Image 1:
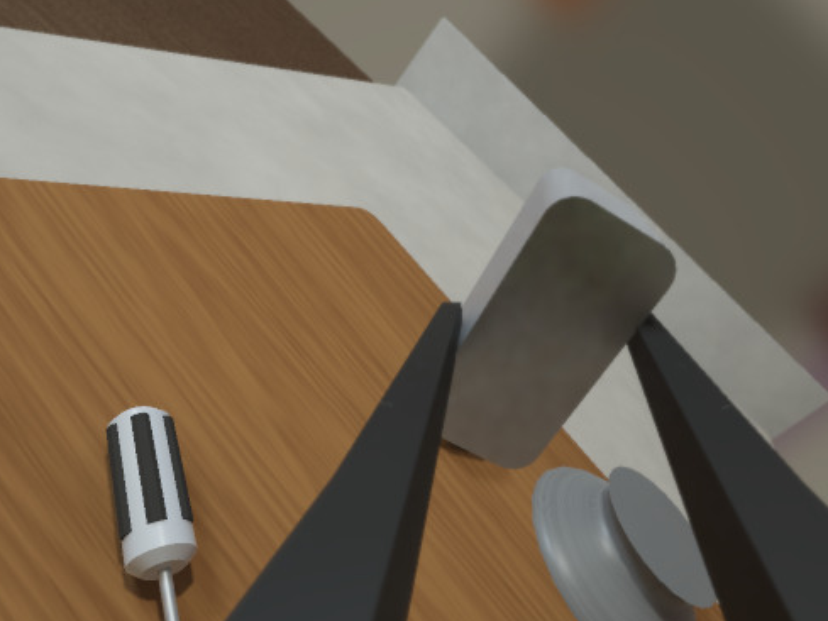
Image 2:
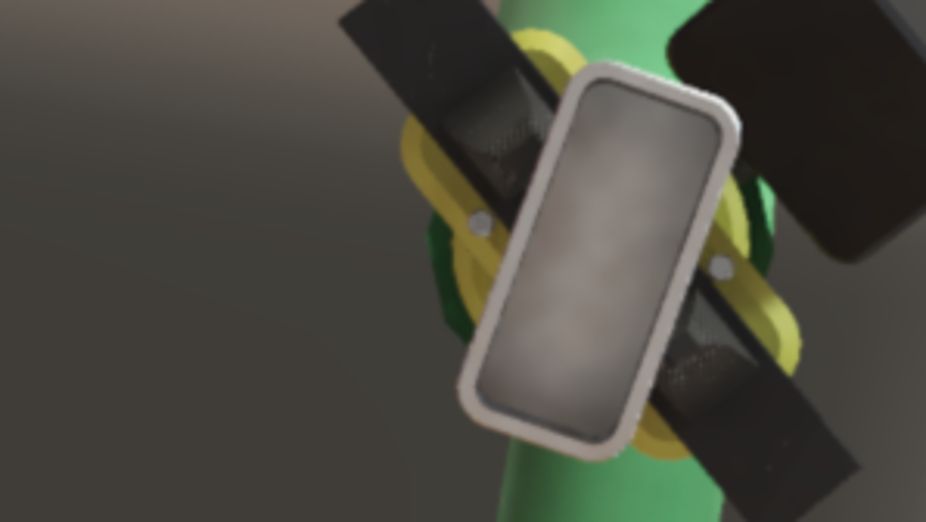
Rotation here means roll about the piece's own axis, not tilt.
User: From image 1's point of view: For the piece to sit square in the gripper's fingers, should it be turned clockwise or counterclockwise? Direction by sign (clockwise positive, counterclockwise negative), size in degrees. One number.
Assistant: -31
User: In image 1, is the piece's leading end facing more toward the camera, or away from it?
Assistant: Away
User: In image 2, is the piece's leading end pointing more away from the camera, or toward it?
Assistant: Toward
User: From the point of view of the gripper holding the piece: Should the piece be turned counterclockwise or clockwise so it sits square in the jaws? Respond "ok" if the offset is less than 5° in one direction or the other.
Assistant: Counterclockwise
